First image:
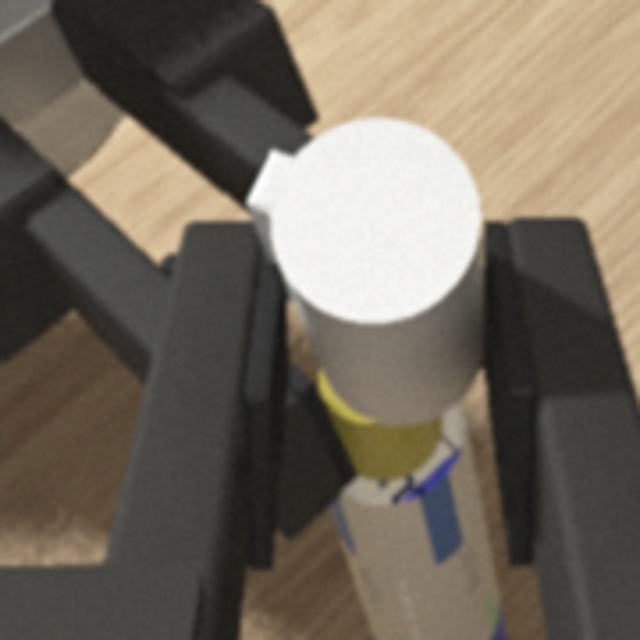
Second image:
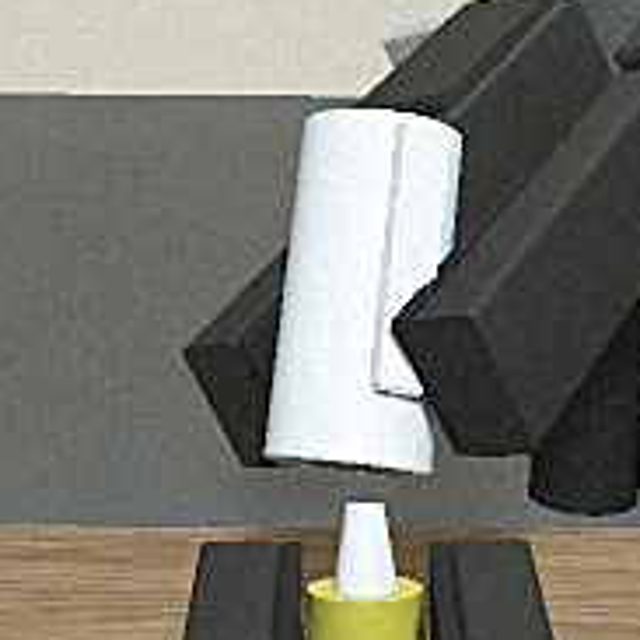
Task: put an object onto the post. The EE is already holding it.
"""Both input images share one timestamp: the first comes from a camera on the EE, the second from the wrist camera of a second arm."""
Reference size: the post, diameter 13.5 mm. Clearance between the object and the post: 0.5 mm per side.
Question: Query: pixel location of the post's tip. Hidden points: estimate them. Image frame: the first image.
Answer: (362, 333)
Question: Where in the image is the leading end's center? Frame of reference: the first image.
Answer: (401, 337)
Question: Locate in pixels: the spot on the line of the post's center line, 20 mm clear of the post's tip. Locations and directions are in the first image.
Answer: (335, 231)
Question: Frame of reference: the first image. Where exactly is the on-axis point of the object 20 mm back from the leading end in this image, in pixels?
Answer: (388, 279)
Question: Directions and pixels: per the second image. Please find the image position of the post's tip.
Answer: (364, 506)
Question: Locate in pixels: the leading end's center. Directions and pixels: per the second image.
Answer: (346, 467)
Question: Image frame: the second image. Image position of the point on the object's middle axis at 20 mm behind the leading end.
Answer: (366, 285)
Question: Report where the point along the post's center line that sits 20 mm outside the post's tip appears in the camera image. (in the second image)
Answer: (362, 314)
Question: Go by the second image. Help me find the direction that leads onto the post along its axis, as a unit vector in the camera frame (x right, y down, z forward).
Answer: [0.01, 1.00, -0.04]
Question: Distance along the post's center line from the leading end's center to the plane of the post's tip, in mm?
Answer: 3.2 mm
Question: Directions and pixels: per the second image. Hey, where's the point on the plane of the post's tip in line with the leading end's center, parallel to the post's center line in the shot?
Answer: (347, 497)
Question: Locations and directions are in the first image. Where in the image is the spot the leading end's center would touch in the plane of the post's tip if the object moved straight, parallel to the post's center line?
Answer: (404, 352)
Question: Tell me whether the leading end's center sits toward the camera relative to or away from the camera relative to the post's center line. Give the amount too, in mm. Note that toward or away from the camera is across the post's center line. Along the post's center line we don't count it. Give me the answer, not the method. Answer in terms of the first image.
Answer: Toward, 3.6 mm
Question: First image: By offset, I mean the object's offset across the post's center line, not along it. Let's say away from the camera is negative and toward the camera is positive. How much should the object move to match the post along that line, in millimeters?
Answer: -3.6 mm
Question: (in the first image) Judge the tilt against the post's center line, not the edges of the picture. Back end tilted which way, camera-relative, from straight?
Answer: Toward the camera.
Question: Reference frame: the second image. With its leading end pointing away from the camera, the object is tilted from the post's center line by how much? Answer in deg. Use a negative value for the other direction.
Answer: -12.8
